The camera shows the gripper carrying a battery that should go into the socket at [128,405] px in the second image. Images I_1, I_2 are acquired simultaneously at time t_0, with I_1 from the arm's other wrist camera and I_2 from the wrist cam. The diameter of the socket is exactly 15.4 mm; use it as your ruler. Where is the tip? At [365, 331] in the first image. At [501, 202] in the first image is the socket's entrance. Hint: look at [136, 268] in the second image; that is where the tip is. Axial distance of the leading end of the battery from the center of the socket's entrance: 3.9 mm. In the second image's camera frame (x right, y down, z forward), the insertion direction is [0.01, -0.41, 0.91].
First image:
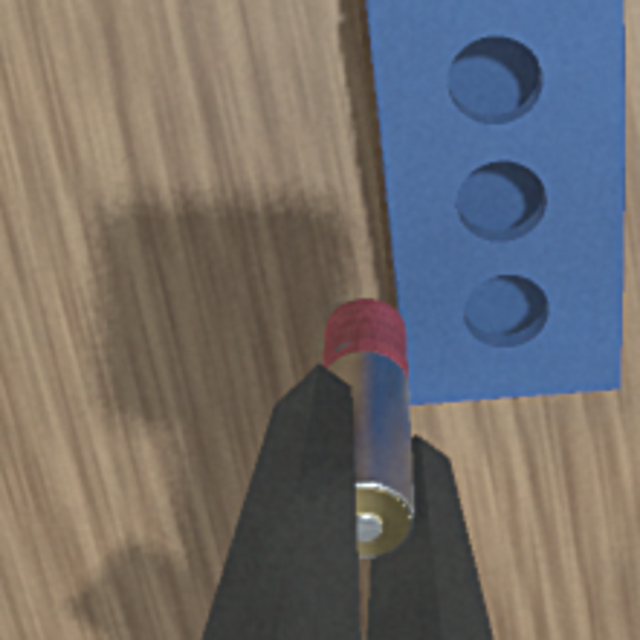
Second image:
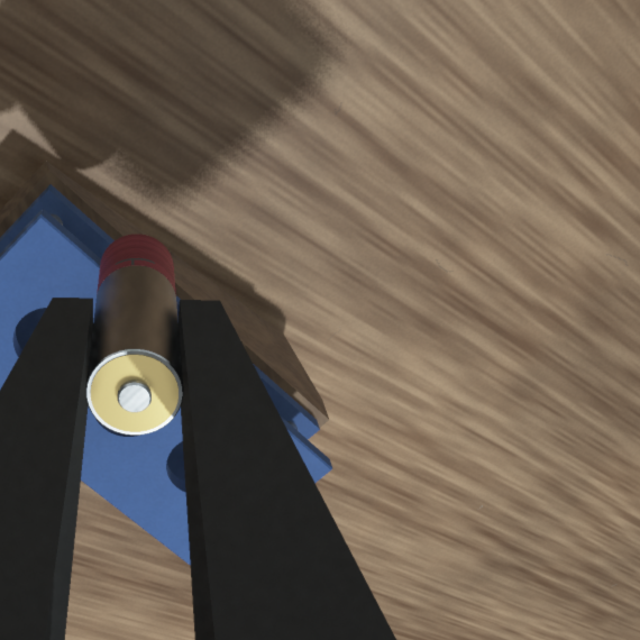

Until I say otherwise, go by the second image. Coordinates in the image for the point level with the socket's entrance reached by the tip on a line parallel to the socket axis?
[137, 260]
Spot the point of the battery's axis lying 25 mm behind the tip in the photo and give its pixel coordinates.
[135, 322]
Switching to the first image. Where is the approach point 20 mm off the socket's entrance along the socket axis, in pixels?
[514, 260]
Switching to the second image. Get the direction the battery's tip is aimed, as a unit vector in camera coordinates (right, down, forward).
[0.01, -0.41, 0.91]
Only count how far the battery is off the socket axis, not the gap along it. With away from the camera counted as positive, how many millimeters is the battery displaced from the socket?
-33.0 mm
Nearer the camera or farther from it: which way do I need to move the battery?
Farther from it.
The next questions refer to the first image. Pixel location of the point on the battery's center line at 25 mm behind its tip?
[365, 417]
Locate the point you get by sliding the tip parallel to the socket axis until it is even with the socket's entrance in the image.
[365, 319]
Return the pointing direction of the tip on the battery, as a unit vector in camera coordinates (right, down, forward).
[0.02, -0.60, 0.80]
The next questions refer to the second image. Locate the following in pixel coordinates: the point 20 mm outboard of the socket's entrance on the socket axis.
[126, 457]
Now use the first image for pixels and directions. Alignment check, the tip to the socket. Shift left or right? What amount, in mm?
25.5 mm right
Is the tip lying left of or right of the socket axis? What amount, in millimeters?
25.5 mm left
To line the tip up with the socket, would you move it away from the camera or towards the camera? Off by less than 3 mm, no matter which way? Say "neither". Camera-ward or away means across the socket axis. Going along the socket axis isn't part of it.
Towards
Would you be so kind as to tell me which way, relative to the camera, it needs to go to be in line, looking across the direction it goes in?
Toward the camera
